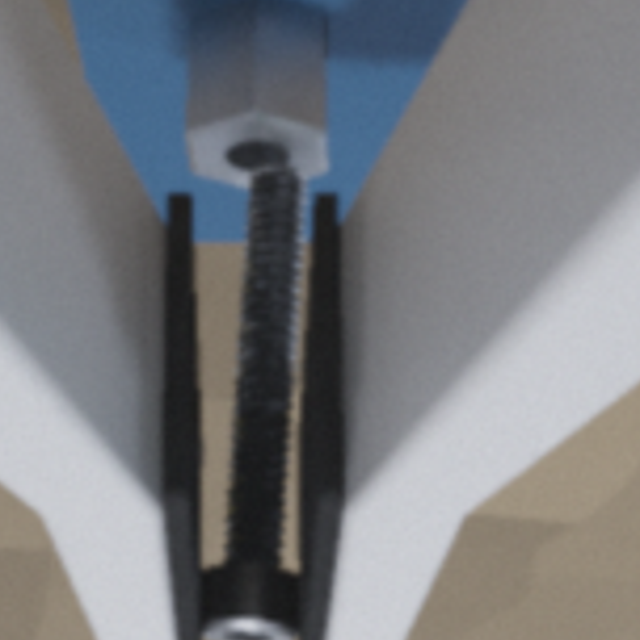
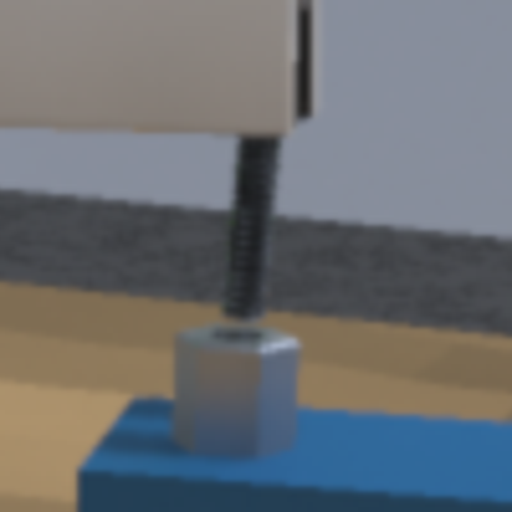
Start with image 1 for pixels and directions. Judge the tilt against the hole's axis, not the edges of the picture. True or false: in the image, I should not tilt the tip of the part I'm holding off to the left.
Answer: False
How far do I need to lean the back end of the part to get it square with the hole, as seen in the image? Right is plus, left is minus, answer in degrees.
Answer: 3°
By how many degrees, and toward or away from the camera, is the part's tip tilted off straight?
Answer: 4 degrees, toward the camera.
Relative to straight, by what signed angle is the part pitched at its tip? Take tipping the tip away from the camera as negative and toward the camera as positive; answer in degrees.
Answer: +4°
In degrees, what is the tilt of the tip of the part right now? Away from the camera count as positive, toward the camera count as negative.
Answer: -4°
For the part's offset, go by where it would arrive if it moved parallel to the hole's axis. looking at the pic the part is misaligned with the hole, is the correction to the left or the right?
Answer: to the left
